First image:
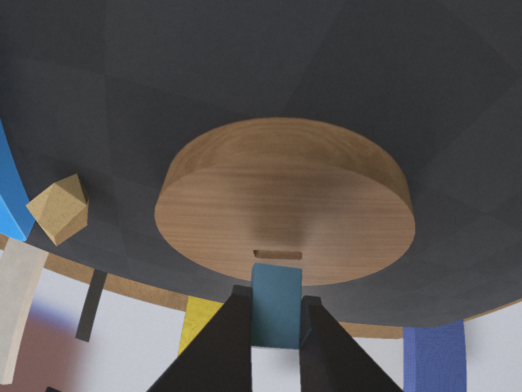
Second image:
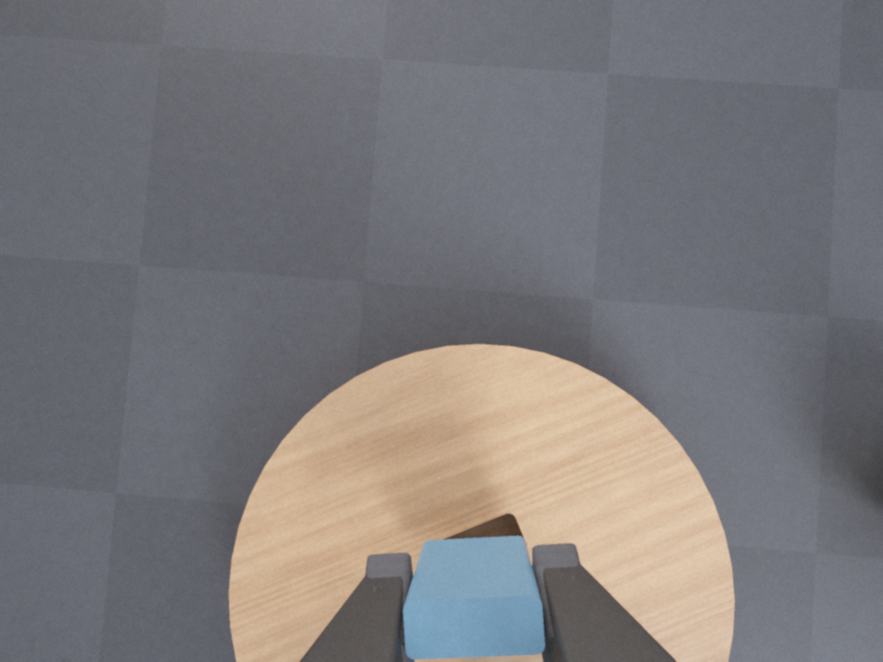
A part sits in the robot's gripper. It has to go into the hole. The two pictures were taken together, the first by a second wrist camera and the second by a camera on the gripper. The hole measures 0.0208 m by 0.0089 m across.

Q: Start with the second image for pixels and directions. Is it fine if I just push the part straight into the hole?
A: No. Turn the part 19° anticlockwise, as seen from its back end. Then guide it straight in.
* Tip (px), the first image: (276, 269)
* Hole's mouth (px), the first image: (277, 255)
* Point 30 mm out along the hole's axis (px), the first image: (271, 324)
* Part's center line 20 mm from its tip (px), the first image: (273, 315)
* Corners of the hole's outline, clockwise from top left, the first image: (252, 249), (302, 251), (302, 260), (255, 257)
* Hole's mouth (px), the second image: (474, 550)
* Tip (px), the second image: (474, 559)
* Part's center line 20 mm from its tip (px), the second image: (474, 595)
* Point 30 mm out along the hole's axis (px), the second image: (478, 603)
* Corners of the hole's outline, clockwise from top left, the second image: (419, 548), (513, 510), (529, 551), (435, 589)
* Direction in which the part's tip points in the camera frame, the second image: [0.06, 0.05, 1.00]
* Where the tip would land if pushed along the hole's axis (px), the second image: (474, 550)
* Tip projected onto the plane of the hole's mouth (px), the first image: (278, 255)

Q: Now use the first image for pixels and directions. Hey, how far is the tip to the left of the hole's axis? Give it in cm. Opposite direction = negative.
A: -0.01
